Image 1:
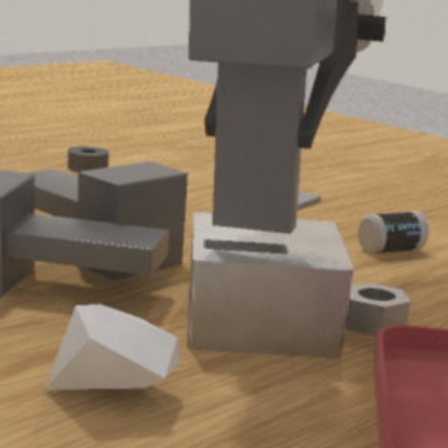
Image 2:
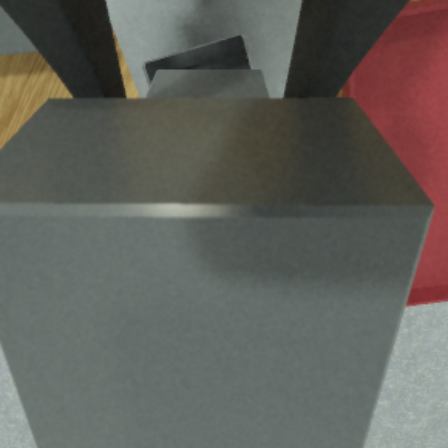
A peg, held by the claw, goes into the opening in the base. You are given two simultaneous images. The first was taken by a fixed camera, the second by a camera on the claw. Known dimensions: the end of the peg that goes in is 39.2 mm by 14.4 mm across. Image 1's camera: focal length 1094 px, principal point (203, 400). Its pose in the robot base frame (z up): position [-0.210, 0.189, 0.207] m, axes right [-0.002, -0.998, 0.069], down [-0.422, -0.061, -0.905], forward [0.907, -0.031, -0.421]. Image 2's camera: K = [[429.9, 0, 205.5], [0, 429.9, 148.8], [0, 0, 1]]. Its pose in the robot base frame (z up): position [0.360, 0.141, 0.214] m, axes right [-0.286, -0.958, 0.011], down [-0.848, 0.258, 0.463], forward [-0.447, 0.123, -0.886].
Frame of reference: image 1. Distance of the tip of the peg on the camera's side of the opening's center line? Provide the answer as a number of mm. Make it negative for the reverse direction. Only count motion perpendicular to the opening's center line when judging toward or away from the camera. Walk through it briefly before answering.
Image 1: leading end at (254, 226), opening at (245, 246)
Image 2: leading end at (209, 88), opening at (197, 68)
Let g be the gap along the axis, d the offset away from image 1's camera, and s the offset to the right in image 1
s ≈ 3.2 mm
In image 1 it looks 10.2 mm out along the axis: 0.96 g + 0.29 d = 10.2
In image 2 it looks 7.2 mm out along the axis: 0.29 g - 0.93 d - 0.24 s = 7.2
Solving: g = 12.1 mm, d = -4.8 mm
So: 4.8

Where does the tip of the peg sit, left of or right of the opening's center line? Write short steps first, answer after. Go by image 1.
Leading end at (254, 226), opening at (245, 246)
Gap along the axis ≈ 12.0 mm
Pushed straight in, it lands at (252, 249)
Its miss has a component of 6.6 px right
Scale that way ≈ 2.03 px/mm
Offset = 6.6 / 2.03 = 3.3 mm
So: right

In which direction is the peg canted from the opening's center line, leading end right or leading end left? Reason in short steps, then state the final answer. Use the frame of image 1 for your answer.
Leading end at (254, 226)
50 mm back along its center line: (259, 121)
If it were straight, that would be at (263, 121)
The difference has a component of 4.1 px left
At about 2.15 px/mm, that's 4.1 / 2.15 = 1.9 mm
Its back end leans asin(1.9 / 50) = 2° that way, so its leading end points right
So: right

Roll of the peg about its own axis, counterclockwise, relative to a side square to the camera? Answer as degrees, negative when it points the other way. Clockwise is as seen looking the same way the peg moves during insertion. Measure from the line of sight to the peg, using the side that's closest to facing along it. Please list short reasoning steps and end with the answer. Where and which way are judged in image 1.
Across its leading end, its midline runs from (215, 221) to (293, 230)
Square to the camera, that would run from (214, 224) to (294, 227)
So it's rolled about 13° clockwise
So: -13

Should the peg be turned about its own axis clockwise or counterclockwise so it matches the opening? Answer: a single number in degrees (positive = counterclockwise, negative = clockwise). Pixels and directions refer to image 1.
16

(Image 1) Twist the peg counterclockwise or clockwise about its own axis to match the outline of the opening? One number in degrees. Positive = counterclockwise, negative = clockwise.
16
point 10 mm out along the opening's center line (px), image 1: (247, 226)
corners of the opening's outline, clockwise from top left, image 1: (205, 239), (285, 244), (287, 253), (205, 248)
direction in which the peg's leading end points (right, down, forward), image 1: [-0.03, 0.91, 0.42]
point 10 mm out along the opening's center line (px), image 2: (197, 76)
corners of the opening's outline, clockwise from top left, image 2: (143, 64), (242, 35), (251, 72), (156, 99)
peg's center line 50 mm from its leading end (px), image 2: (205, 152)
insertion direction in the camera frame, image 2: [-0.01, -0.46, 0.89]
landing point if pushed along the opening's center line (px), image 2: (208, 78)
